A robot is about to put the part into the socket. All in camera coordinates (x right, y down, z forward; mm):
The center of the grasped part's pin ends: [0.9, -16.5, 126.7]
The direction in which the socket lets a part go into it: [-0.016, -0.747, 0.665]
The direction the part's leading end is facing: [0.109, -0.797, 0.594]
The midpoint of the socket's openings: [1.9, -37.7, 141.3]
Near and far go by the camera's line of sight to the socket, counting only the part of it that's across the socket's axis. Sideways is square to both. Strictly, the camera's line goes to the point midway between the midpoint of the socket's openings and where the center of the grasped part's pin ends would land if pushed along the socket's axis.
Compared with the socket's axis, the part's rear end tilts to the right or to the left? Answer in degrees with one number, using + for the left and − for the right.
7.3
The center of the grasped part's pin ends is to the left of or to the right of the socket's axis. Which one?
left
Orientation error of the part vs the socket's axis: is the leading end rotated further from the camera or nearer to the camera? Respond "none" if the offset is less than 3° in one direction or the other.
nearer
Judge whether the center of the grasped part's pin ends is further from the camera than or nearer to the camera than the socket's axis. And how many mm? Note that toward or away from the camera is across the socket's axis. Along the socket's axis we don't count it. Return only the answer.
3.1 mm further
